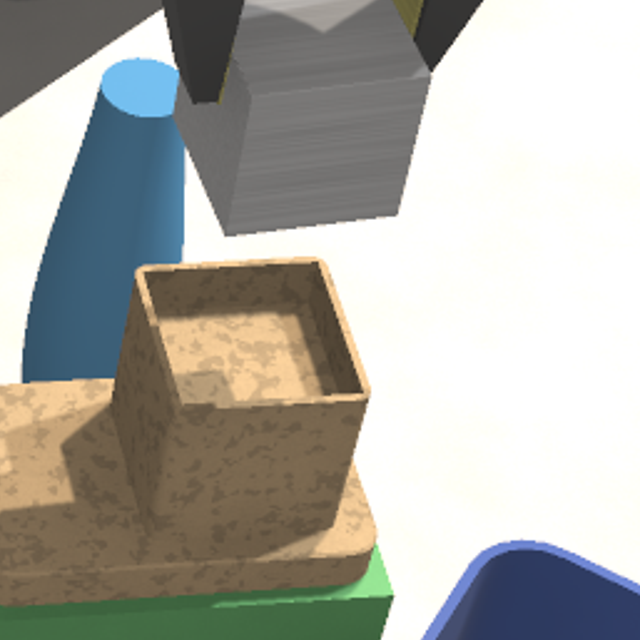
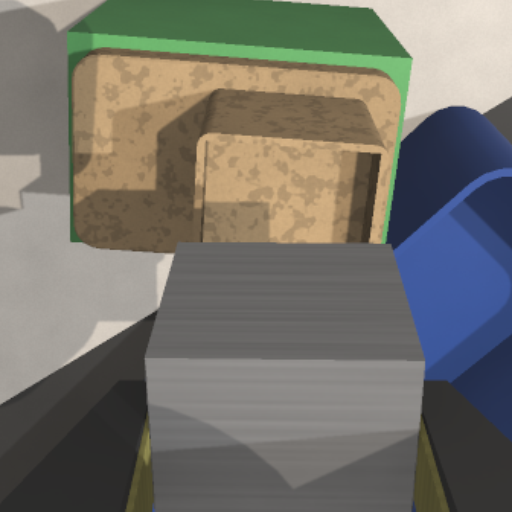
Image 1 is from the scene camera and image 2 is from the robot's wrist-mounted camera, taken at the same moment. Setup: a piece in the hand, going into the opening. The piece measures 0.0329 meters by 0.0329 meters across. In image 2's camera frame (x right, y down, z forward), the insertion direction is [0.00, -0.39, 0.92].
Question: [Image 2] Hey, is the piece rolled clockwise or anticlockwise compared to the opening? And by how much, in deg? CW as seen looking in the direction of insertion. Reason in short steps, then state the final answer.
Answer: Across its leading end, its midline runs from [182, 334] to [384, 336]
Matched to the opening, that would run from [182, 327] to [384, 342]
So it's rolled about 4° anticlockwise
=> 4° anticlockwise
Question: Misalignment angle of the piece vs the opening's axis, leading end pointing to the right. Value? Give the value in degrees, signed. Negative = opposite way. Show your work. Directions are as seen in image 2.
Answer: Leading end at [283, 335]
30 mm back along its center line: [283, 451]
If it were straight, that would be at [287, 452]
The difference has a component of 4.6 px to the left
At about 7.74 px/mm, that's 4.6 / 7.74 = 0.6 mm
Its back end leans asin(0.6 / 30) = 1° that way, so its leading end points to the right
=> 1
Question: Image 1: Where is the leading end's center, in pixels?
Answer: [283, 165]
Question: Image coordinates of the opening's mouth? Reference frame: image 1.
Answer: [251, 331]
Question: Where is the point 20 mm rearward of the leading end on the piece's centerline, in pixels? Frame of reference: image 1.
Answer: [299, 85]
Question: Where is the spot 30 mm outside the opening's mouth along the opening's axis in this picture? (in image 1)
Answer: [277, 220]
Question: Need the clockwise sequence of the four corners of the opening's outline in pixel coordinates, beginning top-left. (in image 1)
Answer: [142, 271], [318, 261], [364, 393], [181, 404]
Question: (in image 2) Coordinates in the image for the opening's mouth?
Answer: [286, 228]
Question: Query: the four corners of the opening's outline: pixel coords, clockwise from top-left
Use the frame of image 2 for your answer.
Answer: [205, 140], [381, 153], [360, 309], [197, 297]
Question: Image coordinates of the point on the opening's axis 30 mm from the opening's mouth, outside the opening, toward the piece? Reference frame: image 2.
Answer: [289, 293]
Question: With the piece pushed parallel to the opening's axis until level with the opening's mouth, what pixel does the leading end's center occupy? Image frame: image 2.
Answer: [279, 228]
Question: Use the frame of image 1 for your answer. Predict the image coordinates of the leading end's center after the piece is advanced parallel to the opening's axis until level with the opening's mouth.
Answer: [244, 332]
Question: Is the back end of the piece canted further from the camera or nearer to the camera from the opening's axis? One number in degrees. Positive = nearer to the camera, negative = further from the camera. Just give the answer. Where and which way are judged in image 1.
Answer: 0
